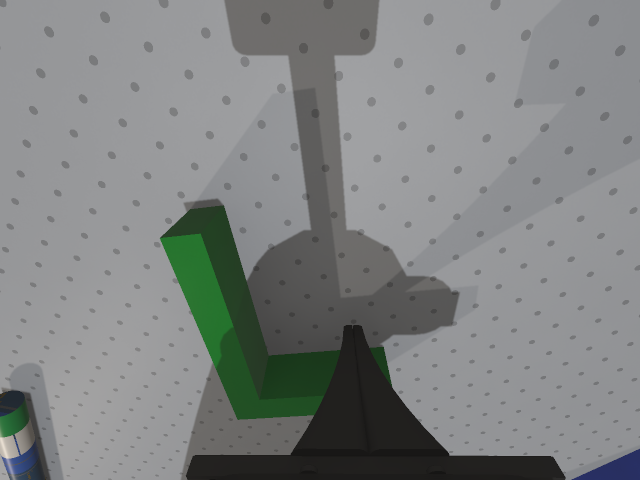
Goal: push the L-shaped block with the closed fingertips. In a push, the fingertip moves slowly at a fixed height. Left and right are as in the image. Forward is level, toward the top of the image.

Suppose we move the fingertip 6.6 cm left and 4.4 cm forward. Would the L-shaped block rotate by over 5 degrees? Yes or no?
Yes

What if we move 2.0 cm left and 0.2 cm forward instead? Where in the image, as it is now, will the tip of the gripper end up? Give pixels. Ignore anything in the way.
(310, 324)
